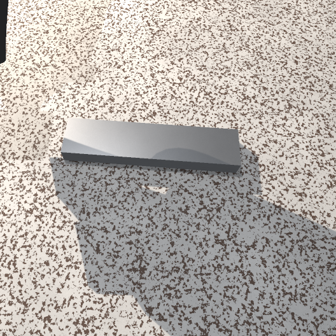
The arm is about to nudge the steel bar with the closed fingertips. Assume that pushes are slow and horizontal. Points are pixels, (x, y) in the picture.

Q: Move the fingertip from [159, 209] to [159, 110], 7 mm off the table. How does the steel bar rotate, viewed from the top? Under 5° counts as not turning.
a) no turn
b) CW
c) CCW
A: c
